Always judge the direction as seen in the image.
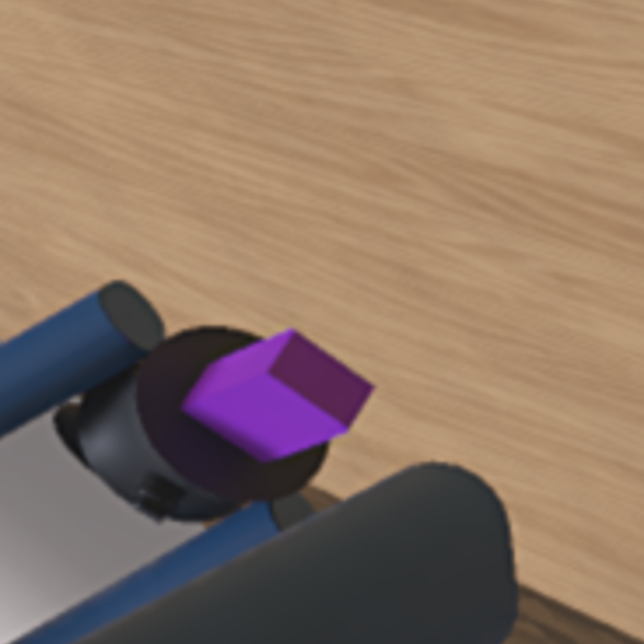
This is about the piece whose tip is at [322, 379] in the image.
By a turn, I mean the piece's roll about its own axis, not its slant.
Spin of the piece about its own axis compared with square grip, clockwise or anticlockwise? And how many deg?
Anticlockwise, 20°
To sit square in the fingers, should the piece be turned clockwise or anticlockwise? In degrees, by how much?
Clockwise, 20°
